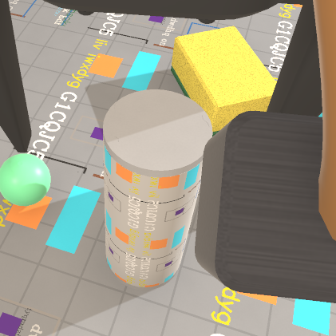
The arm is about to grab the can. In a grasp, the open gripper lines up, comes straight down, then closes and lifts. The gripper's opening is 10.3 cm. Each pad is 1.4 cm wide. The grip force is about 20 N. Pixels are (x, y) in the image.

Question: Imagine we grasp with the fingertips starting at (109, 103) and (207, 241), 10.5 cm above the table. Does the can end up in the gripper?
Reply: Yes.
